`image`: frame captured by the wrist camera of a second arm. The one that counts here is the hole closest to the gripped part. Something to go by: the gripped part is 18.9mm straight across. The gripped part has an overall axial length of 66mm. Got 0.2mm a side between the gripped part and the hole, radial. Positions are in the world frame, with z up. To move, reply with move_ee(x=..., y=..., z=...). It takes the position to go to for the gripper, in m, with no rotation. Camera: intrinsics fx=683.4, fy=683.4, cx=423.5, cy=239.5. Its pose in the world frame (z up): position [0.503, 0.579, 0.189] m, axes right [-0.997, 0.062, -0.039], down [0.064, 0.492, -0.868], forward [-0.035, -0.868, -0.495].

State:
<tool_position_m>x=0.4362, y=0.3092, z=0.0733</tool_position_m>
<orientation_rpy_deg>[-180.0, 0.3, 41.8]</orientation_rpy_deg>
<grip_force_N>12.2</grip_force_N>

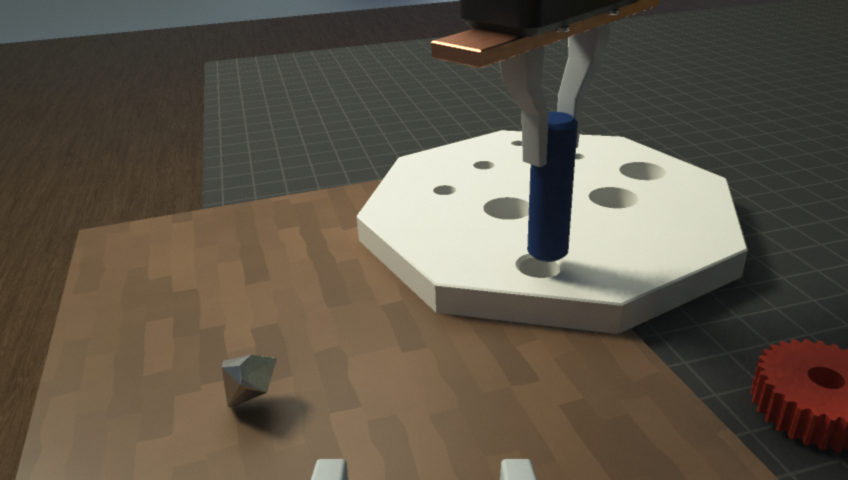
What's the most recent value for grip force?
12.2 N
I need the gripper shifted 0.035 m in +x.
move_ee(x=0.4712, y=0.3092, z=0.0733)
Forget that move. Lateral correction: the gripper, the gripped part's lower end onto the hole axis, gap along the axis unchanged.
move_ee(x=0.4390, y=0.3063, z=0.0733)
